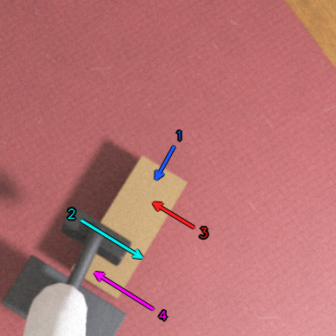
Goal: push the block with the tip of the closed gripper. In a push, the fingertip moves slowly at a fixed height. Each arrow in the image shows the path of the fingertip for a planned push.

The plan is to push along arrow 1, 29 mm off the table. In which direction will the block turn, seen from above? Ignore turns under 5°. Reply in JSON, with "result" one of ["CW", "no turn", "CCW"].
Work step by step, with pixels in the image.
The push goes from (173, 146) to (156, 178).
In the image, it goes mostly down.
The center of mass is at (129, 227).
The push's line passes through the center of mass.
Pushing down, through the center of mass, slides it with almost no turn.
Answer: {"result": "no turn"}
